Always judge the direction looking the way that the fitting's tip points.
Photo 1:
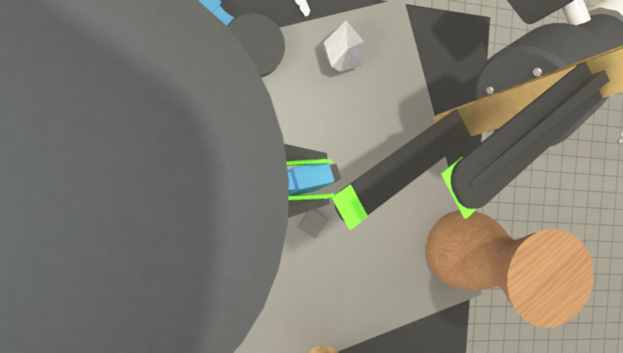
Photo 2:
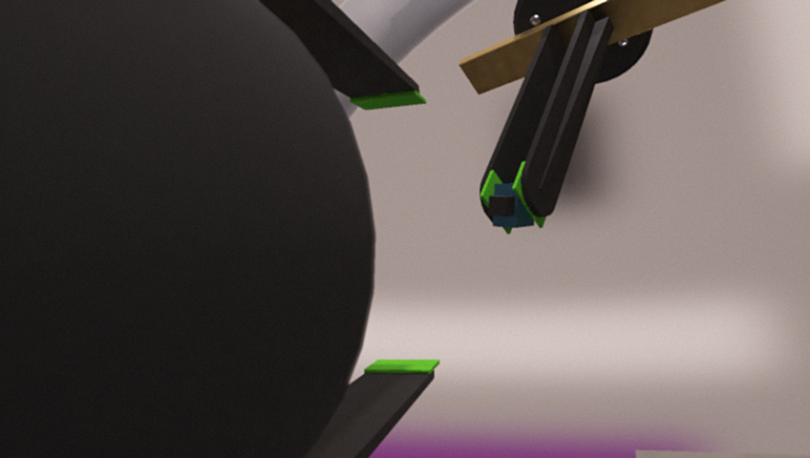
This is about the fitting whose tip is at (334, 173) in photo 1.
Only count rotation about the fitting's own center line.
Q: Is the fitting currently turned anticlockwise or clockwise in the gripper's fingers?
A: Anticlockwise
